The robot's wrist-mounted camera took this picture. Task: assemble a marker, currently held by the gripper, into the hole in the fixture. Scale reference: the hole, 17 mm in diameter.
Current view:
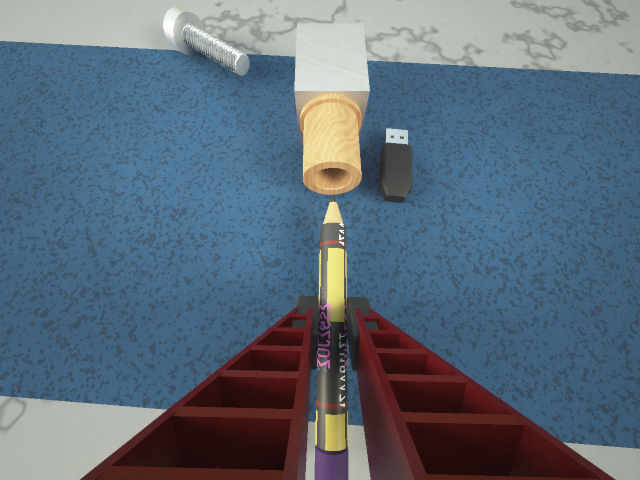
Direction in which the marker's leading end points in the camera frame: [0.02, -0.95, 0.32]
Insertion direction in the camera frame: [-0.01, -0.94, 0.34]

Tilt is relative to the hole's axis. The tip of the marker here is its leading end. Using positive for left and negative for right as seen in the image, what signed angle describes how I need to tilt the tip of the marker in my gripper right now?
2°

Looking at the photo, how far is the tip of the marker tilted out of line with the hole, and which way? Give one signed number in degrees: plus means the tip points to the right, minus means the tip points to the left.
2°
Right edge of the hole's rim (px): (350, 179)
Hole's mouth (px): (332, 179)
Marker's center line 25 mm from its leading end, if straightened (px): (334, 247)
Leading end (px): (333, 195)

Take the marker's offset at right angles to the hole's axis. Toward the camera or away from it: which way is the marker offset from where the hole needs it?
Away

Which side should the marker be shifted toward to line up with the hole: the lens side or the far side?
the lens side
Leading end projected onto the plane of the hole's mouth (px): (333, 183)
